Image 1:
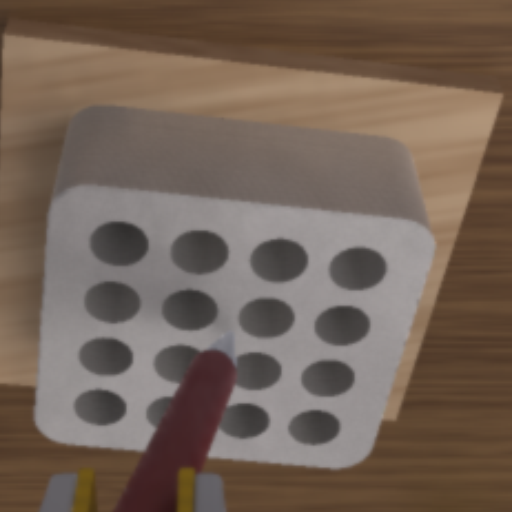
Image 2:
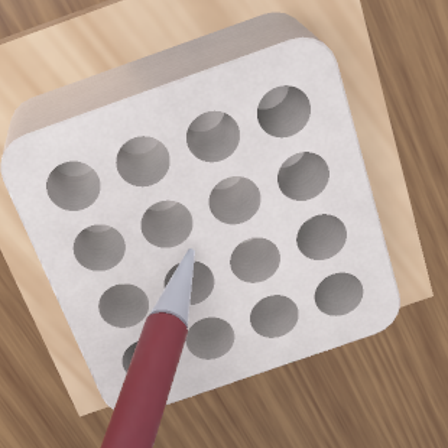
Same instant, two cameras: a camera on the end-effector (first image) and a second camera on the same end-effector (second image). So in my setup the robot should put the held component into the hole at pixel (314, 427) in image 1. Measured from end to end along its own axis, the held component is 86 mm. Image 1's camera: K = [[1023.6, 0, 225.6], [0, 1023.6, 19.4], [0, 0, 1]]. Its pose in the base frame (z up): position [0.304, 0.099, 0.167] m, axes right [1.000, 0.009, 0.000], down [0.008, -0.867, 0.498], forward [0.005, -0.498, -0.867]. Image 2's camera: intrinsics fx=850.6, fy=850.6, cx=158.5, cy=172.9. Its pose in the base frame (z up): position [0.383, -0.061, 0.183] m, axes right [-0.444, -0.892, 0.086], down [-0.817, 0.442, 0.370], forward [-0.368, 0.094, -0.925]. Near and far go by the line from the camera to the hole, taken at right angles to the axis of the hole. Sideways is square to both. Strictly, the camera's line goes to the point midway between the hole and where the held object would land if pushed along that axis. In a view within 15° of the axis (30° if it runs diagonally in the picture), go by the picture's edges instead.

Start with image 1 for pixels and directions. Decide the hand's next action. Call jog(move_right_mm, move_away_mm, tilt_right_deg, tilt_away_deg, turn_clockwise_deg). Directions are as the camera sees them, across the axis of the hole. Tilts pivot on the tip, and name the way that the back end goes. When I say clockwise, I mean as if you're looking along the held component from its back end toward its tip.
jog(15.1, 29.2, 7, 28, 0)
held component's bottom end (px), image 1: (230, 334)
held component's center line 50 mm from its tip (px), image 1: (174, 458)
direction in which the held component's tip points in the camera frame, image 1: [0.16, -0.03, 0.99]
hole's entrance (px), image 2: (283, 111)
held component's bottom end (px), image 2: (191, 251)
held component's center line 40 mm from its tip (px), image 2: (133, 426)
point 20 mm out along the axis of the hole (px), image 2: (310, 147)
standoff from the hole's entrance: 2.2 mm
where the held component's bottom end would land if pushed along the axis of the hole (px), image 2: (190, 246)
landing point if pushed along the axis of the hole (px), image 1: (230, 325)
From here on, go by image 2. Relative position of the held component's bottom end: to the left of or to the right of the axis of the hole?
left
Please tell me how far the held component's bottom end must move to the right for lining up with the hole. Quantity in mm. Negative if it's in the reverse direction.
+27.4
